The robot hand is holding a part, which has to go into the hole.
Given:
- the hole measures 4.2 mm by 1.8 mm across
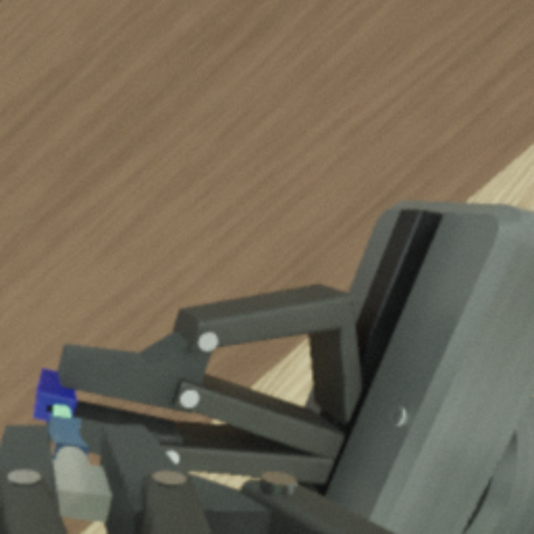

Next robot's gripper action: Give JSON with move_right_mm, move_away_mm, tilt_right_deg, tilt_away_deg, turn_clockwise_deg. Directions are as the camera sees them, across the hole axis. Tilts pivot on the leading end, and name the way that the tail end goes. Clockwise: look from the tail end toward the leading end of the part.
{"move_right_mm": -1.4, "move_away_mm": 0.5, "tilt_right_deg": -4, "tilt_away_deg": 0, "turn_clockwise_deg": 4}
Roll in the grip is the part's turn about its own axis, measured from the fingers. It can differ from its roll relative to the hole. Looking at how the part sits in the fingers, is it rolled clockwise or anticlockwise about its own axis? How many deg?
Hard to tell from this view: somewhere between 23° clockwise and 11° anticlockwise. A closer look or another angle would help.
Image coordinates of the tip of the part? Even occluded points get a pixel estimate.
(60, 408)
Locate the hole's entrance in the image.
(54, 409)
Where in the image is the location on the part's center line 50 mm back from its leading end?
(79, 496)
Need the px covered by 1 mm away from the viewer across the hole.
3.9
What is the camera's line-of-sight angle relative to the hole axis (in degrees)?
18°
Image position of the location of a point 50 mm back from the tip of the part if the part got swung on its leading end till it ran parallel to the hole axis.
(61, 499)
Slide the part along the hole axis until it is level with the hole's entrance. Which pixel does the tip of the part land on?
(60, 407)
